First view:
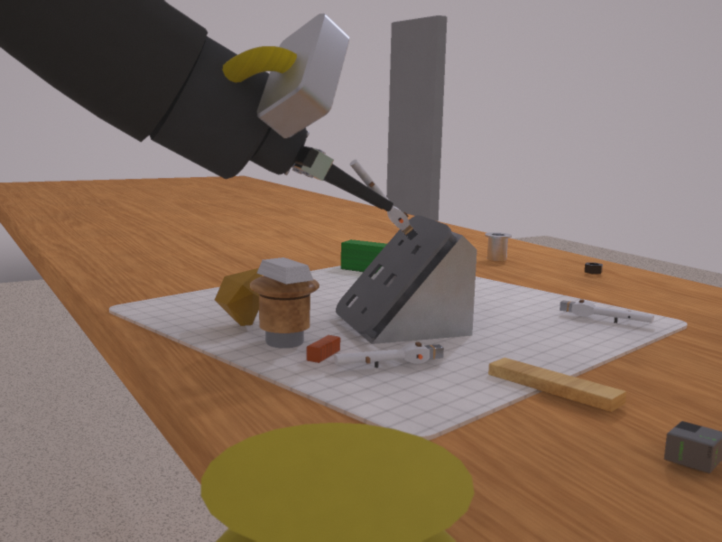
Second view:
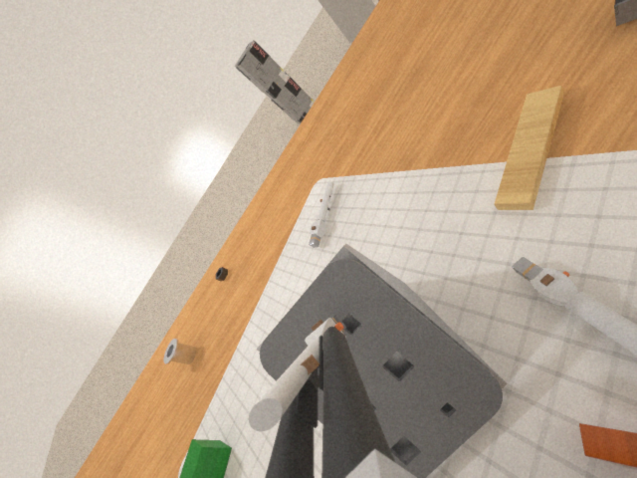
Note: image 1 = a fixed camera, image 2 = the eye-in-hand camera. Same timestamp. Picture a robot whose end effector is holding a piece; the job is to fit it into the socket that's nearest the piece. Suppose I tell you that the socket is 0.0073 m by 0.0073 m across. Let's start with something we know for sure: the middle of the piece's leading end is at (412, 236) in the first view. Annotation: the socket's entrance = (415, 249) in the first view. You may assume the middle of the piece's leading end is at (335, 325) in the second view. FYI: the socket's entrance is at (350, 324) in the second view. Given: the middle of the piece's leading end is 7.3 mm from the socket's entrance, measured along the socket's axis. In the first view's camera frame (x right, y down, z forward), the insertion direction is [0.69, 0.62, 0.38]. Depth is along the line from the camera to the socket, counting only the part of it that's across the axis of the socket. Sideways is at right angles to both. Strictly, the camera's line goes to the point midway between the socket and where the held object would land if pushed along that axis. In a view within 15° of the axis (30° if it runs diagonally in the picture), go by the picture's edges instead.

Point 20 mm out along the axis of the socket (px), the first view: (396, 231)
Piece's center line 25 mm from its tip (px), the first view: (391, 210)
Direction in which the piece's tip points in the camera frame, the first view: [0.61, 0.71, 0.37]
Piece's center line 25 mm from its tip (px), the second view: (320, 345)
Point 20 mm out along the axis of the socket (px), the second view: (346, 342)
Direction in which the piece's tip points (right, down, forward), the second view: [0.27, 0.01, 0.96]
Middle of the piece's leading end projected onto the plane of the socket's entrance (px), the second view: (337, 319)
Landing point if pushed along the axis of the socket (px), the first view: (419, 242)
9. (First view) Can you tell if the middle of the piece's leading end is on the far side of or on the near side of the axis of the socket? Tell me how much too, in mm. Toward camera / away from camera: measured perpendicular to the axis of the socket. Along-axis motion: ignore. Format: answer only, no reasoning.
3 mm to the far side
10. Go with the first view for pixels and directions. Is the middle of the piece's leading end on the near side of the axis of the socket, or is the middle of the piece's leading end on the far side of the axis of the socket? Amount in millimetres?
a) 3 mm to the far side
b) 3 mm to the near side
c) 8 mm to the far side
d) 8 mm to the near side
a
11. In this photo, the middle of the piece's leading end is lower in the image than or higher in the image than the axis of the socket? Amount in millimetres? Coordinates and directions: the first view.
5 mm higher
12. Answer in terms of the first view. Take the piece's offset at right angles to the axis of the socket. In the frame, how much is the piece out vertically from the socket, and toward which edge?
5 mm, toward the top edge
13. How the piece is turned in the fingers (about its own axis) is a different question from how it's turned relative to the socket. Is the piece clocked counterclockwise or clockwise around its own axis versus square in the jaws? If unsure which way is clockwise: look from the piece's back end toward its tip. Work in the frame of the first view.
Clockwise
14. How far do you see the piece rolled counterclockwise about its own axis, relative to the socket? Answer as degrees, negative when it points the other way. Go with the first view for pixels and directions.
-8
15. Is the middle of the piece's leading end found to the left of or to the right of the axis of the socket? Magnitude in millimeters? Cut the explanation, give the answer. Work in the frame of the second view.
6 mm left
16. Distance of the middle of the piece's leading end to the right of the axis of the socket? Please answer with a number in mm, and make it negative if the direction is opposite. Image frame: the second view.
-6
